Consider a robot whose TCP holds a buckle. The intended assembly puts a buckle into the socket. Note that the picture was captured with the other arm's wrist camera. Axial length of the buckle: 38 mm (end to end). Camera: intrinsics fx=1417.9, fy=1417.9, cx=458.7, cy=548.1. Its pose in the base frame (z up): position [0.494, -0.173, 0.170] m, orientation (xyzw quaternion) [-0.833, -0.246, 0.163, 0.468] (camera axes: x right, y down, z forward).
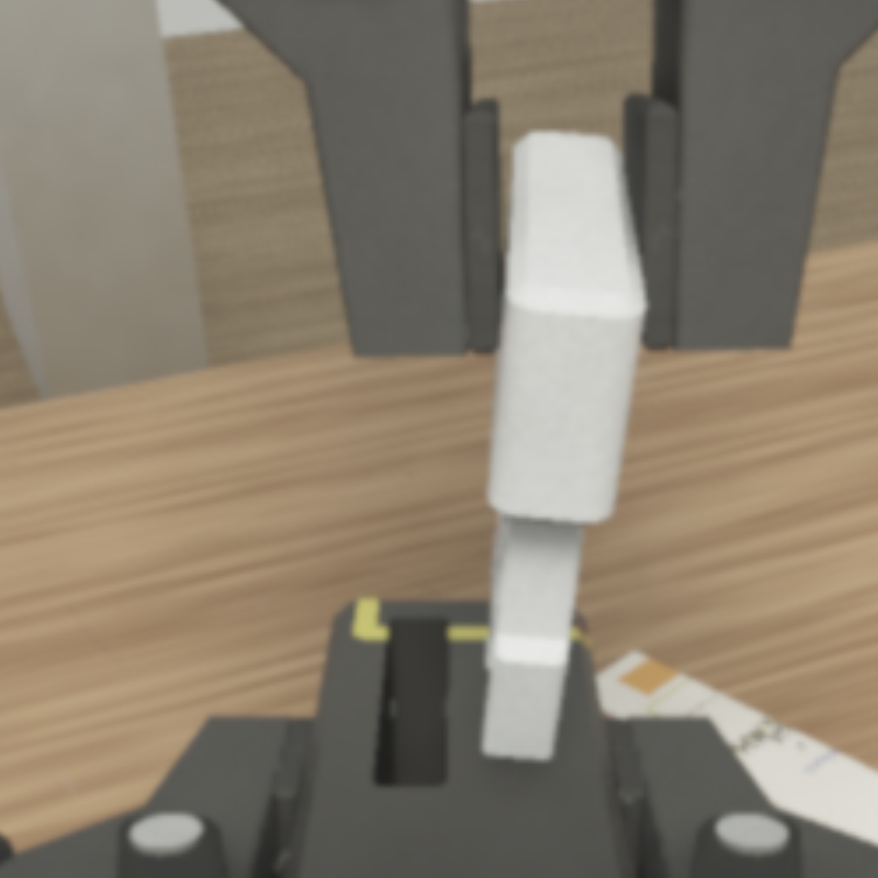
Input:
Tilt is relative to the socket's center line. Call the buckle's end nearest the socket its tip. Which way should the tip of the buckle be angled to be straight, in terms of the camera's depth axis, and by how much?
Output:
Toward the camera, 10°
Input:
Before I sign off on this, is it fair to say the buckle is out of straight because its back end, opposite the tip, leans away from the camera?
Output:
No
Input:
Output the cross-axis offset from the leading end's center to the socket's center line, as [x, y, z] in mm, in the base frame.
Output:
[-7.4, -4.4, 0.3]
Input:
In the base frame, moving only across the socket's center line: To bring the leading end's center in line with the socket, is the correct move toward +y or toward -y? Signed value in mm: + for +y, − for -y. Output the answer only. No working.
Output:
-4.4
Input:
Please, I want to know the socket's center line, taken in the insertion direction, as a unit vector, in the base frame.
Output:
[0.03, -0.12, -0.99]
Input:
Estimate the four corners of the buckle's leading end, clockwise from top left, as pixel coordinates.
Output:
[492, 566], [549, 571], [551, 759], [482, 753]
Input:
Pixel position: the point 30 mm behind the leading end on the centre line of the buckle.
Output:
[560, 316]
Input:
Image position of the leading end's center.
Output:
[519, 654]
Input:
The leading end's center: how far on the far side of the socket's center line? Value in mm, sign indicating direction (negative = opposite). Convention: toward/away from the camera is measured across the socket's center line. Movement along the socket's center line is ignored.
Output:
-0.5
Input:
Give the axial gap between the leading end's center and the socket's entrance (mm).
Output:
3.9 mm
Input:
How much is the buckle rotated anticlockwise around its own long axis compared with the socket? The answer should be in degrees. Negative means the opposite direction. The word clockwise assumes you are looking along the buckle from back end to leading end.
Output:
-2
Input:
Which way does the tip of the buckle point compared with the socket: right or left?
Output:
Left
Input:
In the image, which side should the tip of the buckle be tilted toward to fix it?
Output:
Right
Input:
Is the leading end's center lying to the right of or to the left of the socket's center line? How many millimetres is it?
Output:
Right, 8.6 mm
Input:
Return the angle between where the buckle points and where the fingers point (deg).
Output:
15 deg
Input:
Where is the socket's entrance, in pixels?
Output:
[414, 692]
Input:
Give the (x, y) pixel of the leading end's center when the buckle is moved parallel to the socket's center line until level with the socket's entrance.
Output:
[518, 696]
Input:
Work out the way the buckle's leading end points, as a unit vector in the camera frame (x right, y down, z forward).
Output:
[-0.07, 0.83, 0.55]
